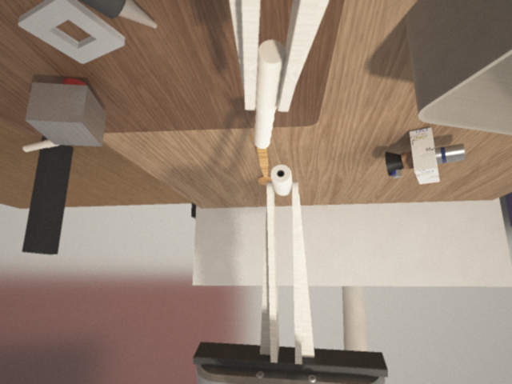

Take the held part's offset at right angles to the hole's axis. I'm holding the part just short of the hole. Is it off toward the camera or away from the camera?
It's off away from the camera.

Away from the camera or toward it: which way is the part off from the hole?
away

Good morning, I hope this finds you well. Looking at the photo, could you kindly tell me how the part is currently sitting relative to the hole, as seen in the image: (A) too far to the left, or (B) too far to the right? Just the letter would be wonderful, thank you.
A

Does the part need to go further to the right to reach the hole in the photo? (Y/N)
Y

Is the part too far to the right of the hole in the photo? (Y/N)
N

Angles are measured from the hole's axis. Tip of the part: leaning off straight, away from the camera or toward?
Away

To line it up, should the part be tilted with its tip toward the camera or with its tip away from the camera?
Tilt it 6° with its tip toward the camera.

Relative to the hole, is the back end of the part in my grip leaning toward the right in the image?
Yes

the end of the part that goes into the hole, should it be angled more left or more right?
right

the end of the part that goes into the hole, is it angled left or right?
left
